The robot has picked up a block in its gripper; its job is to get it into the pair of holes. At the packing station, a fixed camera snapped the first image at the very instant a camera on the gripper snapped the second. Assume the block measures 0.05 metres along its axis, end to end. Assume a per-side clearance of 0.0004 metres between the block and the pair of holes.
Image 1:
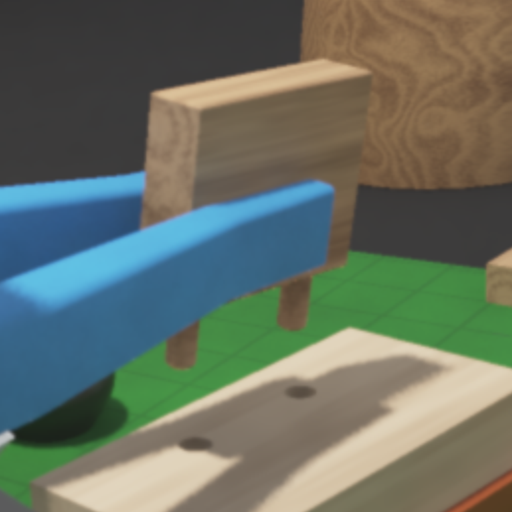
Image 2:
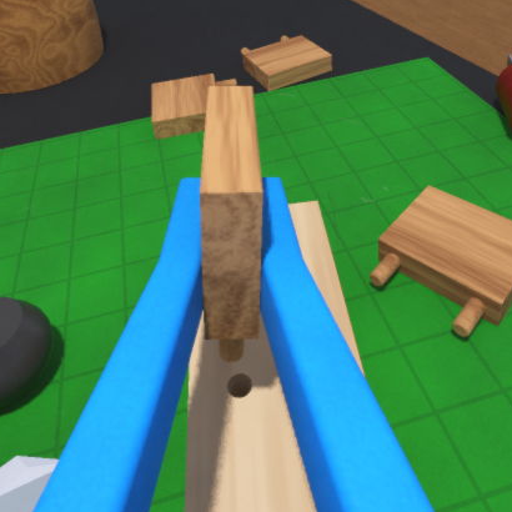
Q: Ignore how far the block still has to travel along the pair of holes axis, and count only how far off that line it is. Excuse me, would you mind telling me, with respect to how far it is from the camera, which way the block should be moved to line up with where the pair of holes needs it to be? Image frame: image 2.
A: Farther from the camera
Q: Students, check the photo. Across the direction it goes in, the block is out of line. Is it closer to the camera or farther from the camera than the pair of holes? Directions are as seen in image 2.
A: Closer
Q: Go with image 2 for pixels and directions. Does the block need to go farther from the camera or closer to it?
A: Farther from the camera, by 2.9 mm.
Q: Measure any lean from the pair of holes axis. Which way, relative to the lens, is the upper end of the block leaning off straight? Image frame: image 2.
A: Away from the lens
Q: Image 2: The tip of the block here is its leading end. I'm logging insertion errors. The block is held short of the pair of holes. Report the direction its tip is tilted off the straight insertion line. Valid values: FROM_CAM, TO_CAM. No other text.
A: TO_CAM
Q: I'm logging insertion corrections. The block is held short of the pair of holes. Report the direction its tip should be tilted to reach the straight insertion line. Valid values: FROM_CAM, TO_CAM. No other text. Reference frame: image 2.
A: FROM_CAM
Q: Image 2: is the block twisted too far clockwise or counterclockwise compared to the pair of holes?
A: clockwise
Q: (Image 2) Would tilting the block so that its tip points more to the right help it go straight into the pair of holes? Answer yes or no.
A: yes
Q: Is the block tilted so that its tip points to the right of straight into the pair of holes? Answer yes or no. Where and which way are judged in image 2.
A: no
